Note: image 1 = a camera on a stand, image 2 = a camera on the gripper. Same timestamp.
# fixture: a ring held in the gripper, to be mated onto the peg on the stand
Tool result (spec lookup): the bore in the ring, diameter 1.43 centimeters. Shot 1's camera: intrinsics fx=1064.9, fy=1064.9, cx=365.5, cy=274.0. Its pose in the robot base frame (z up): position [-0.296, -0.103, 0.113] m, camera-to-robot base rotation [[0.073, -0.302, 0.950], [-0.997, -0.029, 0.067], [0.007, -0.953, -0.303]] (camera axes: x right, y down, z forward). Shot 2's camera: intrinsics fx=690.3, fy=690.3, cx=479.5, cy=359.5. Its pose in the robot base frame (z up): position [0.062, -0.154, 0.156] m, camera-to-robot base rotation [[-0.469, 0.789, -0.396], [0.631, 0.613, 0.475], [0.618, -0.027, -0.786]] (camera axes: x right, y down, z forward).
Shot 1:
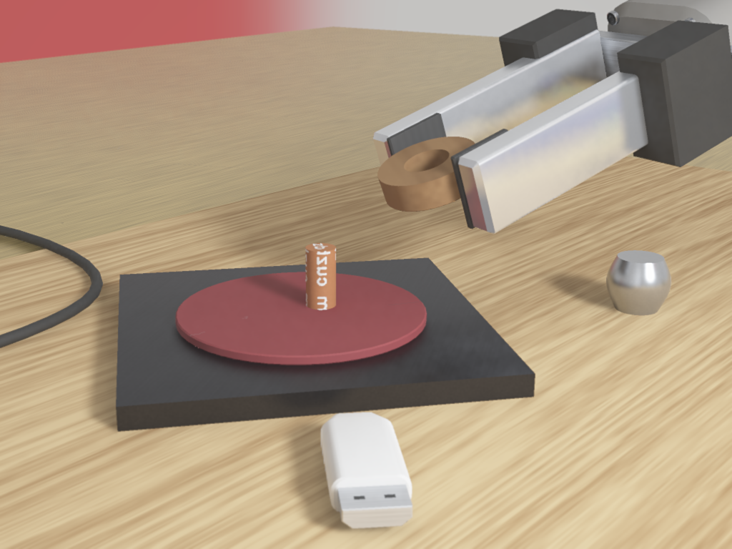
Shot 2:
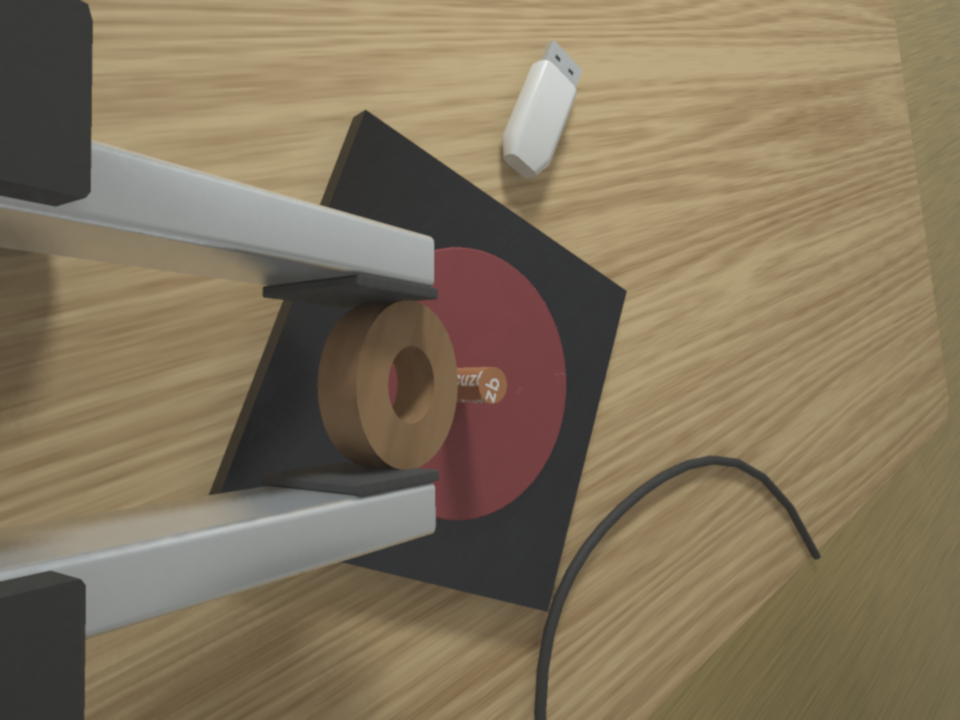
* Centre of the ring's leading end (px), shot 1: (434,186)
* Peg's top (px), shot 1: (320,247)
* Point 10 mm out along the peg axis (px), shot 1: (320,213)
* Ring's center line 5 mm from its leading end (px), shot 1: (430,171)
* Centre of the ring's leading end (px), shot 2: (374,384)
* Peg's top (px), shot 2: (493,385)
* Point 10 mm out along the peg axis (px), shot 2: (520,385)
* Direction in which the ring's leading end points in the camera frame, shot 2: [-0.86, 0.01, 0.51]
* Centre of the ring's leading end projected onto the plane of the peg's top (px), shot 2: (341,384)
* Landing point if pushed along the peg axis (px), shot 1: (433,228)
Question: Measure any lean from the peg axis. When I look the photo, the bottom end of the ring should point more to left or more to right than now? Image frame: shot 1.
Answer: left
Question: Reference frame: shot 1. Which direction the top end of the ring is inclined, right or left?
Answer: It is inclined to the left.
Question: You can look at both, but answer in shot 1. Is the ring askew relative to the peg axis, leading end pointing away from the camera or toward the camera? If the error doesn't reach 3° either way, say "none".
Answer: Away
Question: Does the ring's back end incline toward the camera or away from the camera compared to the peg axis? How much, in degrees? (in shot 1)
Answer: Toward, 12°
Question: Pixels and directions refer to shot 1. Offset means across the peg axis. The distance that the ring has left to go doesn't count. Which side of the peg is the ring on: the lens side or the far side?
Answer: the far side
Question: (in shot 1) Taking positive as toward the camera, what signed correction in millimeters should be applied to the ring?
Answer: +21.9 mm
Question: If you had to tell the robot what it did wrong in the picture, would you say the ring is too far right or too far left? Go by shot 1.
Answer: I'd say it's too far right.
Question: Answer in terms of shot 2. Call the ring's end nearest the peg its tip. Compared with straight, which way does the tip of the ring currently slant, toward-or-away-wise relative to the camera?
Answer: Toward the camera
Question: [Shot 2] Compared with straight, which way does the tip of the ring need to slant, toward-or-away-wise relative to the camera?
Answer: Away from the camera
